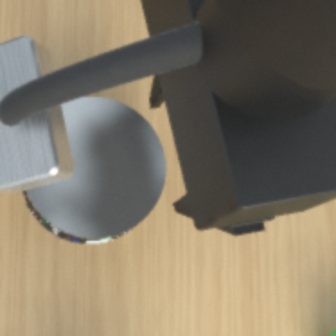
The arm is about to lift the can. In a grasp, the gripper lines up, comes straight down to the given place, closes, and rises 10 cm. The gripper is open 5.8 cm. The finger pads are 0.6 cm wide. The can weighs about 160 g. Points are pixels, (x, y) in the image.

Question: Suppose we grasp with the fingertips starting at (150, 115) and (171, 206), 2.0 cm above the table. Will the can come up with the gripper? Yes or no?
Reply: No
